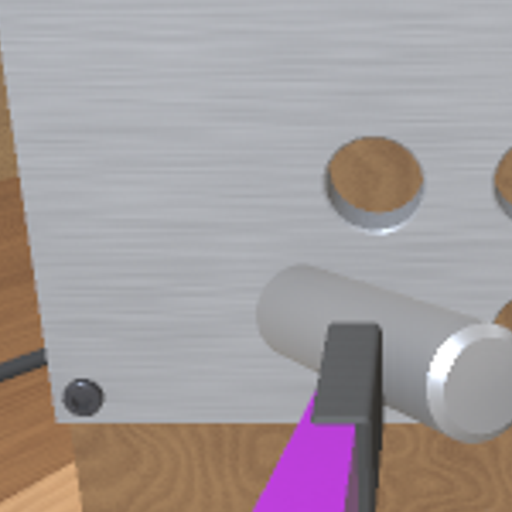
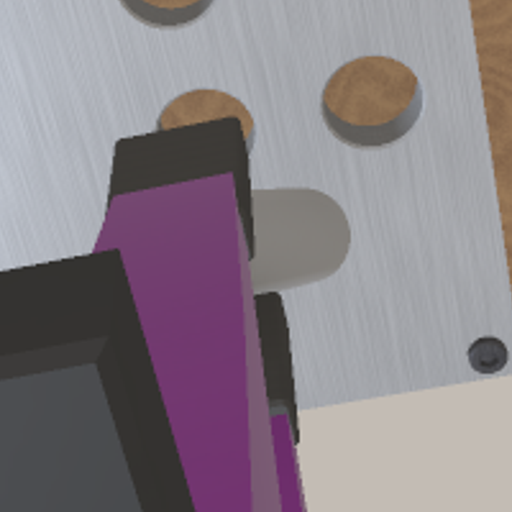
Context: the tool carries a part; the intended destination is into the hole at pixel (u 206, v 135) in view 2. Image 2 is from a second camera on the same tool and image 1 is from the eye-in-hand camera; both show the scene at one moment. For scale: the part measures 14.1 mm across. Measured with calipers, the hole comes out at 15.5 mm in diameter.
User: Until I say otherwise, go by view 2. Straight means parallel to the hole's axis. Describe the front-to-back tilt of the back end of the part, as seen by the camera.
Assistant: Leaning toward the camera
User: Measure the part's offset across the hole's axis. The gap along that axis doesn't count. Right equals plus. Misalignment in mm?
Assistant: 14.9 mm
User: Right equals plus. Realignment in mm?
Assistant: -14.9 mm
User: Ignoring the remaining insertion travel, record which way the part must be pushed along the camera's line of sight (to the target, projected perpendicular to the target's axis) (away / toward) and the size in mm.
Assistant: Toward, 8.5 mm
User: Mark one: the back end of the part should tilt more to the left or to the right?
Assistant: right
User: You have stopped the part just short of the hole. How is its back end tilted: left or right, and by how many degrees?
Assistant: Left, 18°
